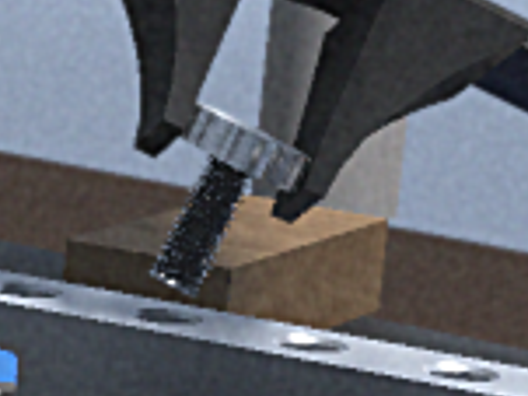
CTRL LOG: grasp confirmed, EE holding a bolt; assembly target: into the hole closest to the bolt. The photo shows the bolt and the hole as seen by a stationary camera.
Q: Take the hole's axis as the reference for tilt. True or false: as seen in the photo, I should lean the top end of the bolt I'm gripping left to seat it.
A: True
